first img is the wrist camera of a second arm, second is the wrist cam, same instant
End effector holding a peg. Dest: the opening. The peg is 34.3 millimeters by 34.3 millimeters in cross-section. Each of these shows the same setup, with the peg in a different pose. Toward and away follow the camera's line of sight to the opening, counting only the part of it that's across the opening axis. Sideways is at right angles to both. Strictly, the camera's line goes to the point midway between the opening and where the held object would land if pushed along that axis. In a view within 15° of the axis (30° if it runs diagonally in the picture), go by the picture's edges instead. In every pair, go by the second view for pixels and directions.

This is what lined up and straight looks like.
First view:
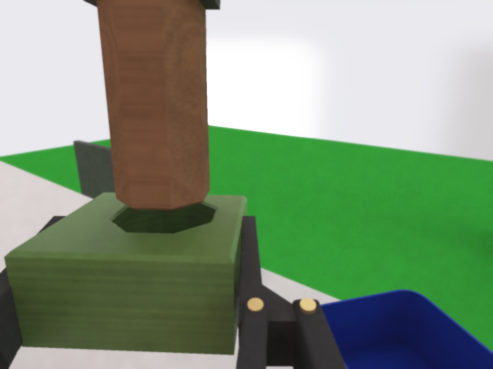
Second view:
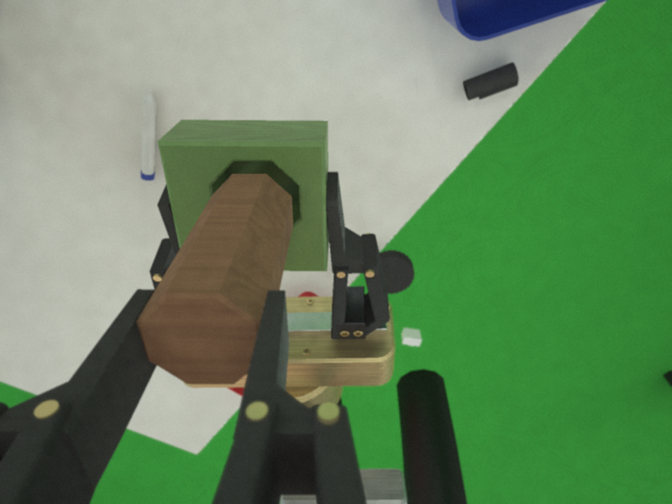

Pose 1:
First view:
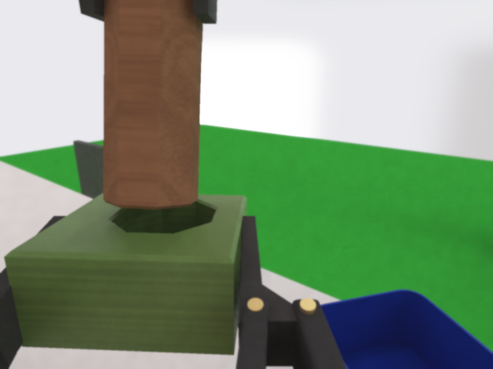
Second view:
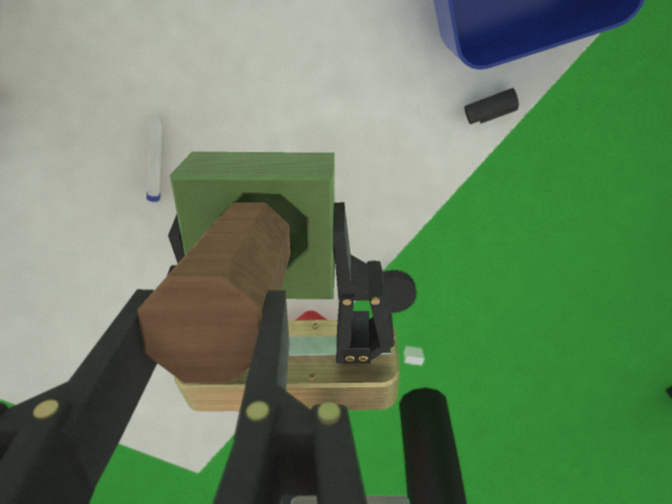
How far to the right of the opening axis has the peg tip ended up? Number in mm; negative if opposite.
-4.8

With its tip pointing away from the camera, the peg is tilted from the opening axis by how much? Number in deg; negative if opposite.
10

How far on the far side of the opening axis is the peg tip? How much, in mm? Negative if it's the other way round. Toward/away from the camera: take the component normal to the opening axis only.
2.2
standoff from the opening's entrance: 4.5 mm
